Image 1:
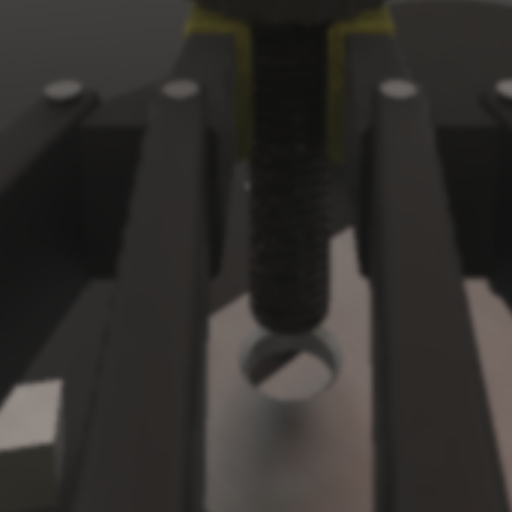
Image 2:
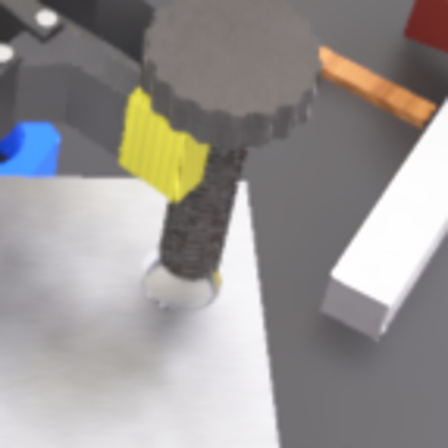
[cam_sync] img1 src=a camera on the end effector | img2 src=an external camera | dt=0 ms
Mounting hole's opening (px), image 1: [290, 356]
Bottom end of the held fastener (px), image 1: [289, 307]
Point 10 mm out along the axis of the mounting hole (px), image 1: [290, 311]
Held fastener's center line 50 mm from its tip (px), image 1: [289, 66]
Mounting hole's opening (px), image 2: [180, 278]
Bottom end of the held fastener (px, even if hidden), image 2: [189, 256]
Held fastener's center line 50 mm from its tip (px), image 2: [217, 127]
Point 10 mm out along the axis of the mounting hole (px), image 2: [185, 254]
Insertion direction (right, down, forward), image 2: [0.02, 0.67, 0.74]
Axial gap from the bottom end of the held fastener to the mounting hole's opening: 10.0 mm
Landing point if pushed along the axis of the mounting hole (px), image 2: [184, 280]
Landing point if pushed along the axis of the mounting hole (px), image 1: [289, 352]
